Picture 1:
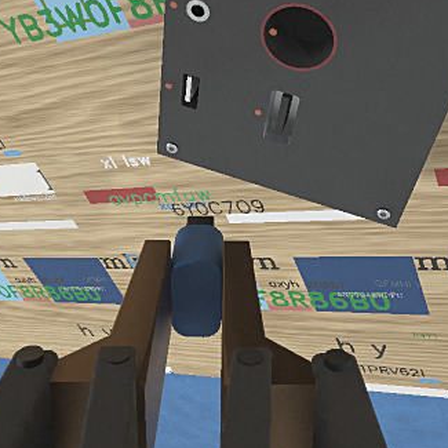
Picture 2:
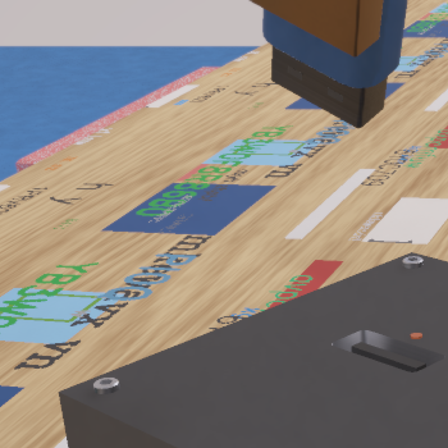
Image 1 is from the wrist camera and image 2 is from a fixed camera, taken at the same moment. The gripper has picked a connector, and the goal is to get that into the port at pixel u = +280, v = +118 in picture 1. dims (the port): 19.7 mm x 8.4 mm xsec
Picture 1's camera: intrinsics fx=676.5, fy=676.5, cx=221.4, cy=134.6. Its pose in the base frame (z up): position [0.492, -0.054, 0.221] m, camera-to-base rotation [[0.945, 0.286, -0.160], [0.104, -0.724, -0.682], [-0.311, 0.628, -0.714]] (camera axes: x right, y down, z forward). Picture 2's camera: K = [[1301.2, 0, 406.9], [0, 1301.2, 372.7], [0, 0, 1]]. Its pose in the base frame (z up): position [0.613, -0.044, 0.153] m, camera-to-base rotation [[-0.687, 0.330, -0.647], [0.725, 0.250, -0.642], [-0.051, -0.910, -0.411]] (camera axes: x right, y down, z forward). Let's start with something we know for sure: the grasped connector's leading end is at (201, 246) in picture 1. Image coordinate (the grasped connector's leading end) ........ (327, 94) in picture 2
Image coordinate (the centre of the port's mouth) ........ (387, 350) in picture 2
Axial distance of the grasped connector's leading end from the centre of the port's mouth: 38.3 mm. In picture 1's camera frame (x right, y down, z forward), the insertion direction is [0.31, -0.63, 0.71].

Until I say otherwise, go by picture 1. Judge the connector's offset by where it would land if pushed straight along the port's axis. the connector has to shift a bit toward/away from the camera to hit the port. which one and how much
toward, 22.2 mm
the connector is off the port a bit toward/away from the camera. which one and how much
away, 22.2 mm
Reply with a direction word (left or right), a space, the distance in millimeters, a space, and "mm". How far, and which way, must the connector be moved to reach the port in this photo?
right 6.6 mm
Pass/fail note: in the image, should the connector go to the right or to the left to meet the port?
To the right
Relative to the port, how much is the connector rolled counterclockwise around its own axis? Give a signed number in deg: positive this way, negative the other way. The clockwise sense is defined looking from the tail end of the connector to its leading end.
10
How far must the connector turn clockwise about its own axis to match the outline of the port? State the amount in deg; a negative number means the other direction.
10
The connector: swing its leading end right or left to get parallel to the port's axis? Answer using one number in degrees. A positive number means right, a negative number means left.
9
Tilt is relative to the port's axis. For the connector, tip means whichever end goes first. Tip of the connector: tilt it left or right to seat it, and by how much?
Right by 9°
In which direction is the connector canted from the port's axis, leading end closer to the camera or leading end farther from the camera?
farther
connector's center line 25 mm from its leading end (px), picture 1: (196, 292)
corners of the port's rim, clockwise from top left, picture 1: (272, 89), (300, 97), (288, 145), (262, 138)
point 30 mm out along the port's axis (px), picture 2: (376, 174)
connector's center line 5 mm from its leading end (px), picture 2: (329, 70)
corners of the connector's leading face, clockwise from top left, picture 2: (268, 80), (296, 59), (385, 107), (359, 130)
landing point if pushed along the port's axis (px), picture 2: (343, 305)
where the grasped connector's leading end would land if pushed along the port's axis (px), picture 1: (240, 157)
